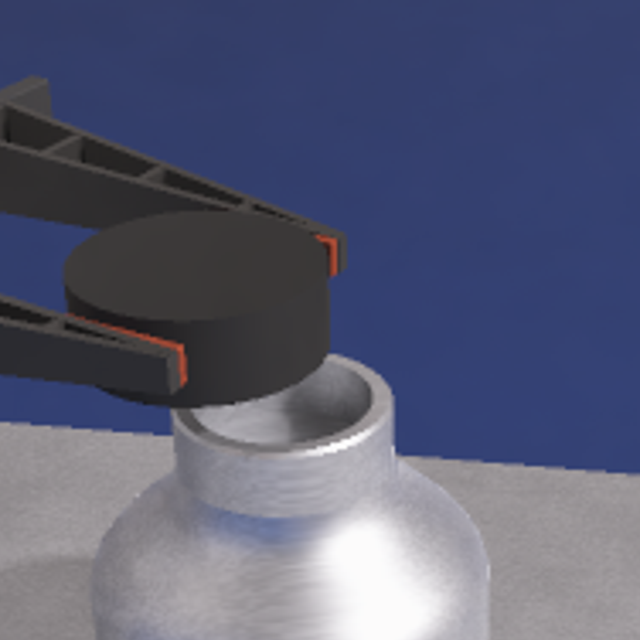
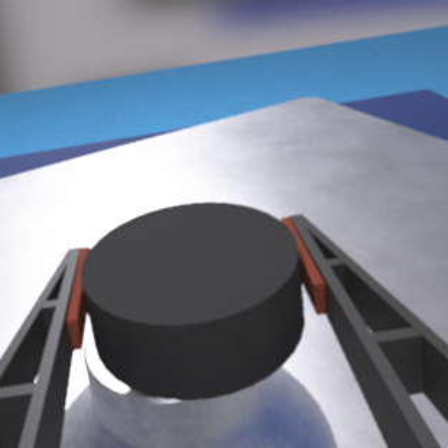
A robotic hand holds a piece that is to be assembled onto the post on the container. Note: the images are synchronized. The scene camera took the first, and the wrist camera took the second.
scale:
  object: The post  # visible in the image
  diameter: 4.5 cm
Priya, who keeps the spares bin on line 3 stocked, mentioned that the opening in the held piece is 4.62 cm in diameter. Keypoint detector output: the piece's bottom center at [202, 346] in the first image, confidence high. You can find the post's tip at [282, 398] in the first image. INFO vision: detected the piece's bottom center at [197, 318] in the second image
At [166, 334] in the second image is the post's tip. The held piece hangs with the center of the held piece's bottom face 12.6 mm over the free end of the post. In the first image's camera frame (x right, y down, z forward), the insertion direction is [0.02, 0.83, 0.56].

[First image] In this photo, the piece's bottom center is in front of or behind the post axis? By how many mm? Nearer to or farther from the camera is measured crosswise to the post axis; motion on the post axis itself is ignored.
In front, 0.2 mm
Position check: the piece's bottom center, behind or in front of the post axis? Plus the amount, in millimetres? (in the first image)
In front, 0.2 mm
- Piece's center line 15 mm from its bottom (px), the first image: [197, 276]
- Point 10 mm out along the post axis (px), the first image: [279, 353]
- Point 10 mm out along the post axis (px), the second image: [161, 301]
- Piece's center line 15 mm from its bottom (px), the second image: [189, 263]
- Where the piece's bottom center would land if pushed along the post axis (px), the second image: [204, 361]
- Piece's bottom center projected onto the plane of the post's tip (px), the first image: [206, 403]
